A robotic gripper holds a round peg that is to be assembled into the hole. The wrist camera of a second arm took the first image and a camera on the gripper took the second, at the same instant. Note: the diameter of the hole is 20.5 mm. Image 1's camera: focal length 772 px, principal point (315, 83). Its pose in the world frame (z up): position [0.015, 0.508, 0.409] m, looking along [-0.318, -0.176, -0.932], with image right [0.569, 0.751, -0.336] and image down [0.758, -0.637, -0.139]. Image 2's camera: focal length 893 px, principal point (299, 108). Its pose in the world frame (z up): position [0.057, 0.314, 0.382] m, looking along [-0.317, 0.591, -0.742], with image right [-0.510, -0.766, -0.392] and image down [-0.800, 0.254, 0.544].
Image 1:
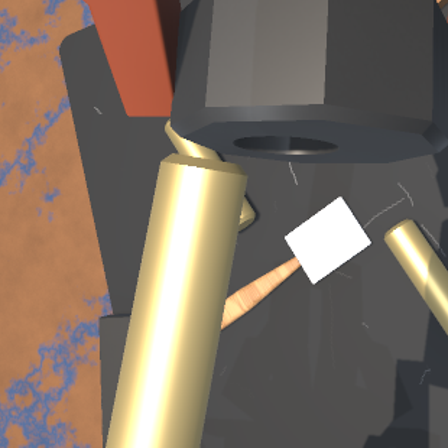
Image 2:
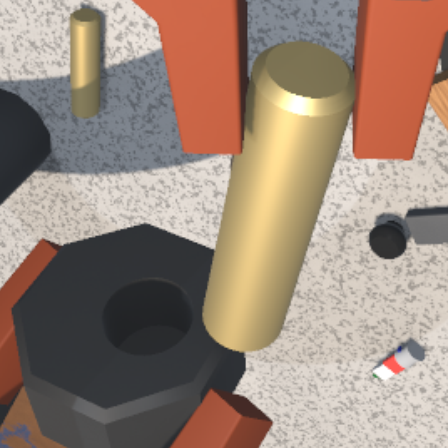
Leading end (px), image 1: (206, 159)
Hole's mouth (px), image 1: (286, 146)
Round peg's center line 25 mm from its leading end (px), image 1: (183, 281)
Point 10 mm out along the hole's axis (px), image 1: (283, 198)
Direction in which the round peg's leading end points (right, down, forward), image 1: [0.16, -0.98, 0.13]
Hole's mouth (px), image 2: (147, 315)
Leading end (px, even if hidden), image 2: (242, 320)
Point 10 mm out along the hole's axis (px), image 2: (143, 289)
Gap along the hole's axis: 1.3 mm
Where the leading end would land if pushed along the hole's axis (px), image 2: (242, 323)
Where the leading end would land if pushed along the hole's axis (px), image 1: (207, 152)
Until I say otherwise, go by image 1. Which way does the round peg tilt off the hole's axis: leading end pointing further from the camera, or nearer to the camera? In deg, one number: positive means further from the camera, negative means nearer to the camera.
-7
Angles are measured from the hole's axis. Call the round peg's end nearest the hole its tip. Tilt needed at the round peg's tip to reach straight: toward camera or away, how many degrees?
Away, 7°
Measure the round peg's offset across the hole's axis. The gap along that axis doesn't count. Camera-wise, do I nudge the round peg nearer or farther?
nearer
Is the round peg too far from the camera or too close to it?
Too far from the camera, by 14.7 mm.
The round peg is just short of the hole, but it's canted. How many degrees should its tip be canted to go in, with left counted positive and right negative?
+6°
